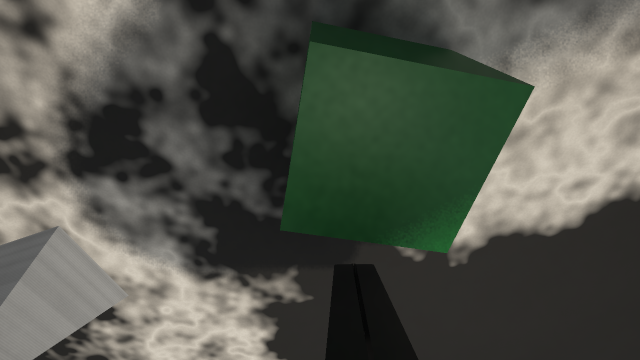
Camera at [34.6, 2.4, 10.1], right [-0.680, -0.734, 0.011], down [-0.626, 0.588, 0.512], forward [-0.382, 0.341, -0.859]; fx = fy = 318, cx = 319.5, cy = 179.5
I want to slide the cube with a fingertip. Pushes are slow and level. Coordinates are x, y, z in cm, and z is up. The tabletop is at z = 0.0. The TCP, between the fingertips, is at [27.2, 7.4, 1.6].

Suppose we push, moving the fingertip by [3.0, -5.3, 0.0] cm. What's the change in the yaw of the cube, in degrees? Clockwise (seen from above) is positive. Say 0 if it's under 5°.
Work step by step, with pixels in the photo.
The push goes from [353, 267] to [429, 116].
In the photo, it goes mostly up.
The center of mass is at [375, 129]. Projected to the push's height, it's at [372, 123].
The push's line passes right of the center of mass.
Pushing up, right of the center of mass, turns it counterclockwise.
Answer: -35

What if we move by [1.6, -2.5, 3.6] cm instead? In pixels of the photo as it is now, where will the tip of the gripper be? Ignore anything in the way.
[409, 293]

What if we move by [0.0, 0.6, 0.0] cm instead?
[342, 274]

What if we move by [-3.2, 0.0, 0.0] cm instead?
[403, 307]
